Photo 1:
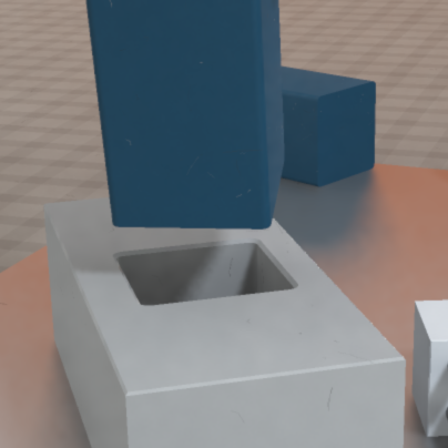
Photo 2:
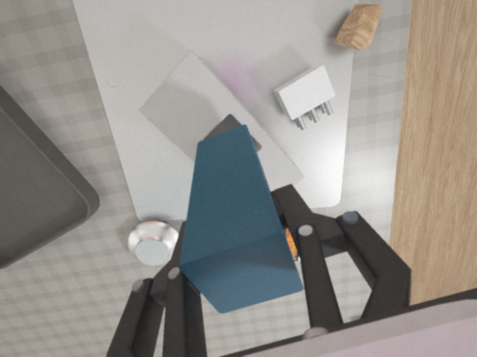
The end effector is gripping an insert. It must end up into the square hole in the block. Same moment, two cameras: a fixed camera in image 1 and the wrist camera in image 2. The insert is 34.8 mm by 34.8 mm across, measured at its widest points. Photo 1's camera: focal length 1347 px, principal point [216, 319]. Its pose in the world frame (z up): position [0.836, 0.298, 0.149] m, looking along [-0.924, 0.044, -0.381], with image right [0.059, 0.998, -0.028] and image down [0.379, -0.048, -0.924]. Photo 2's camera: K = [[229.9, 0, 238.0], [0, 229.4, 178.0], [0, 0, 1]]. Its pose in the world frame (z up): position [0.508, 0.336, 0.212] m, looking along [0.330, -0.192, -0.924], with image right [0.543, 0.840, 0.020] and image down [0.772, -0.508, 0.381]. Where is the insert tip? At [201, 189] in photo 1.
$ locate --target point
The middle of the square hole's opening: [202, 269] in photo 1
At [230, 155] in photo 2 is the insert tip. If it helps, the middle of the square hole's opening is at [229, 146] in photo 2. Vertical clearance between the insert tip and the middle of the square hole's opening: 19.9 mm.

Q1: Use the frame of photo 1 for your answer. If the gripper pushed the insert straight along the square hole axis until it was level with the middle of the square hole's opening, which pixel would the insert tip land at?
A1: [204, 272]
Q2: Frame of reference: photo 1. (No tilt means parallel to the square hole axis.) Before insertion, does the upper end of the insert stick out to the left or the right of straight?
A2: left
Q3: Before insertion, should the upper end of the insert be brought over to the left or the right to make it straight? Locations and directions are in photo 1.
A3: right
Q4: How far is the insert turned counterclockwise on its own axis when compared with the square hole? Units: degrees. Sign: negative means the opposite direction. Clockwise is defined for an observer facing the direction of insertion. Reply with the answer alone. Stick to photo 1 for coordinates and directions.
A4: -22
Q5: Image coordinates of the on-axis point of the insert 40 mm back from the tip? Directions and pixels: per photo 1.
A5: [188, 20]
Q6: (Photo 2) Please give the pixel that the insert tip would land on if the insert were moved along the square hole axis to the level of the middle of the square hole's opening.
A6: [231, 147]
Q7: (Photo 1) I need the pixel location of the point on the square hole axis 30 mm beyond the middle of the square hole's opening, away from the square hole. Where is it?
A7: [198, 144]
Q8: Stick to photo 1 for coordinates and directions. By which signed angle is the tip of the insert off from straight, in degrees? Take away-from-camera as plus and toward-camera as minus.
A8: +11°
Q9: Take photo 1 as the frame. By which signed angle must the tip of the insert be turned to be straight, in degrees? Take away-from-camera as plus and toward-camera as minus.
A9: -11°
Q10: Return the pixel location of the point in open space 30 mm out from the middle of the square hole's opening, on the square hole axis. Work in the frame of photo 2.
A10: [228, 158]
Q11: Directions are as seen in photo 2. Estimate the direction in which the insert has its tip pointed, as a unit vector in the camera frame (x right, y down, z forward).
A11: [-0.09, -0.55, 0.83]
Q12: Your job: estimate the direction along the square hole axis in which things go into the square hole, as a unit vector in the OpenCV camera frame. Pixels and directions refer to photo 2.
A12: [-0.02, -0.38, 0.92]
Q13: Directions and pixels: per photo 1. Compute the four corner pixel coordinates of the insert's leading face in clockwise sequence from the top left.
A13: [139, 153], [285, 154], [270, 229], [110, 227]
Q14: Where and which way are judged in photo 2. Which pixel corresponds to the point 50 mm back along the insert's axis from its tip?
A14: [236, 201]
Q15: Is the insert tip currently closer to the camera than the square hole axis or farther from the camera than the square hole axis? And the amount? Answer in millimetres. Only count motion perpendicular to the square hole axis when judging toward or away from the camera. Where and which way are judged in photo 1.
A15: closer, 2 mm
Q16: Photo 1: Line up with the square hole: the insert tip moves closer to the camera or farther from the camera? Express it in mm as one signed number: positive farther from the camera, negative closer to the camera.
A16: 2
